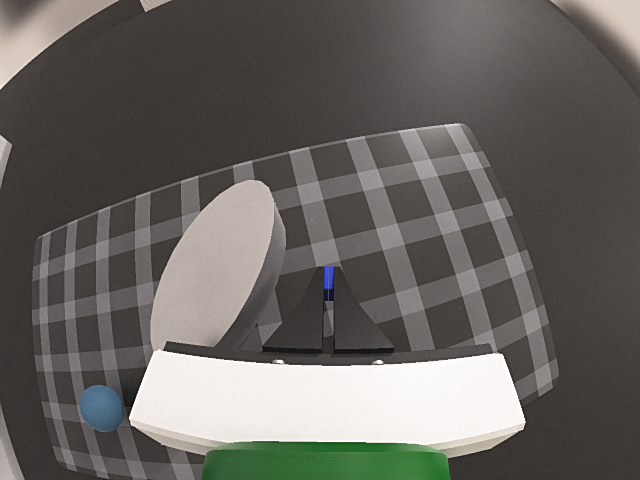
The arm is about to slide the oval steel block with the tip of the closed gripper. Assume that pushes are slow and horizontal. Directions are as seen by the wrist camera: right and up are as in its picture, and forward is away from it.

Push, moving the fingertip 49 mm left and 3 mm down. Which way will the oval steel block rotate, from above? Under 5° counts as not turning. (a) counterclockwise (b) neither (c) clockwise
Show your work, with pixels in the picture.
The push goes from (328, 272) to (234, 277).
In the picture, it goes mostly left.
The center of mass is at (223, 279).
The push's line passes through the center of mass.
Pushing left, through the center of mass, slides it with almost no turn.
Answer: b
